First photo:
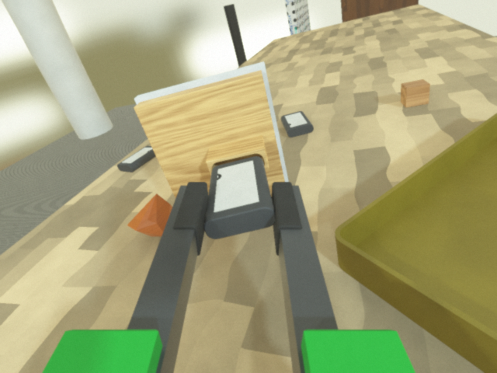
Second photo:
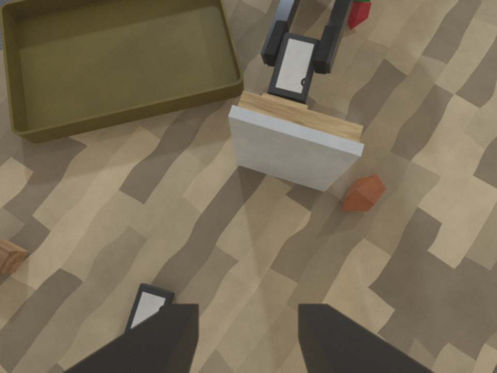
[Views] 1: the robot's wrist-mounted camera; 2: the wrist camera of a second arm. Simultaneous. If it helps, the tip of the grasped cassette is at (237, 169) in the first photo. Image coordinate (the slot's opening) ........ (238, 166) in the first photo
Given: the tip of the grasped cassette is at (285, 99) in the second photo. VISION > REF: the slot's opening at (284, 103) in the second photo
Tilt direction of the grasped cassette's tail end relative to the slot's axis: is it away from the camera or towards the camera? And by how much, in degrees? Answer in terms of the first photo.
2° towards

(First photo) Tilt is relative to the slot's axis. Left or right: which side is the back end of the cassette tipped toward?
Right

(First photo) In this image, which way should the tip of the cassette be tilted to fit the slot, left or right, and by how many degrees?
Right, 2 degrees

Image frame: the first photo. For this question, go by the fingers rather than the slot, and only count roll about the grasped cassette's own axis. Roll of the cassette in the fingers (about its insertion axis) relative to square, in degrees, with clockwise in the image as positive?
-14°

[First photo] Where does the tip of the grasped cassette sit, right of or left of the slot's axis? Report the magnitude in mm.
0.1 mm left

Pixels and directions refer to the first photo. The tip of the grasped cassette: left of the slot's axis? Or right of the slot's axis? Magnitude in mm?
0.1 mm left

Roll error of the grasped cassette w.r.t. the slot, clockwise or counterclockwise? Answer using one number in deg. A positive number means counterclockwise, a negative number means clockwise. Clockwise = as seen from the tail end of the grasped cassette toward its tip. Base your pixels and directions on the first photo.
0

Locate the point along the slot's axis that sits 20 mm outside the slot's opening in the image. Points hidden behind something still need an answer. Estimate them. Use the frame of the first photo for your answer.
(237, 185)

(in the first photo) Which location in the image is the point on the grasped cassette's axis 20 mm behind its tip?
(238, 187)

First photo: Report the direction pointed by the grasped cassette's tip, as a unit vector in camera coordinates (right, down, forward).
[-0.05, -0.49, 0.87]

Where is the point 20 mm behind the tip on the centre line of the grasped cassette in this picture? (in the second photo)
(292, 74)

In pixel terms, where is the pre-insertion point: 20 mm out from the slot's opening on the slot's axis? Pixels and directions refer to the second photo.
(292, 79)

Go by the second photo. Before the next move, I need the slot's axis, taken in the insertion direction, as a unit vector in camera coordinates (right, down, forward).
[-0.31, 0.93, -0.20]

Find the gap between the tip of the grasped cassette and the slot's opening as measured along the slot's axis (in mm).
3.0

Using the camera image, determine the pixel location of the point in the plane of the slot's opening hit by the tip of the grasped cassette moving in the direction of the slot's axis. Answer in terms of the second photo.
(284, 103)

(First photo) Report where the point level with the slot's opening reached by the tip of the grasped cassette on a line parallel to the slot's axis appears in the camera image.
(237, 166)
